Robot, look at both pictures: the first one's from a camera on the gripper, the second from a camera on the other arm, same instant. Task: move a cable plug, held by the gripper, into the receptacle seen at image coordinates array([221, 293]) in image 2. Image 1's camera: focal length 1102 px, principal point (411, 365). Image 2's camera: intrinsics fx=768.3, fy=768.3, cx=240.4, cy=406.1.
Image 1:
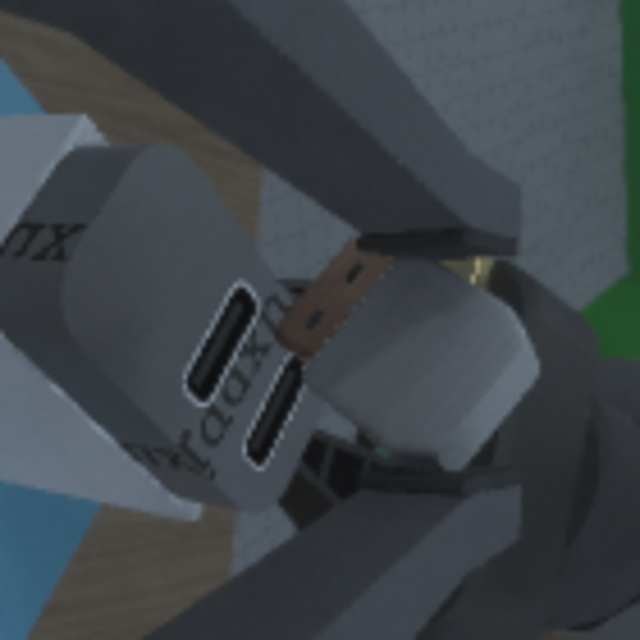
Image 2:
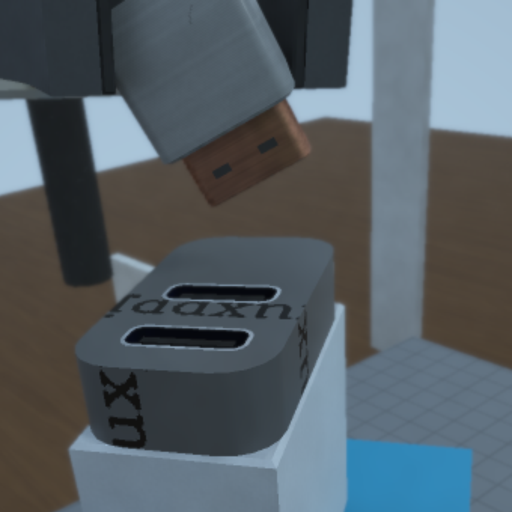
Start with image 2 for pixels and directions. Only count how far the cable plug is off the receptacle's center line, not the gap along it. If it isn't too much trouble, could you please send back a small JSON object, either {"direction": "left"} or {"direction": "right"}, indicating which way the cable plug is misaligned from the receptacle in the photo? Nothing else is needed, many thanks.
{"direction": "right"}
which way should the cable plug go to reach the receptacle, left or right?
left
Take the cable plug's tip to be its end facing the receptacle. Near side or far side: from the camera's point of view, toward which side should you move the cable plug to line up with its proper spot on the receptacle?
Near side
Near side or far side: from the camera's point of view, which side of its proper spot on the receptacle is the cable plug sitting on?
Far side
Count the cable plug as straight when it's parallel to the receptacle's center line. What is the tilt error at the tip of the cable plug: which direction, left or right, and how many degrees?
Right, 25.5°
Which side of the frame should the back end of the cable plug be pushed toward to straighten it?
Right
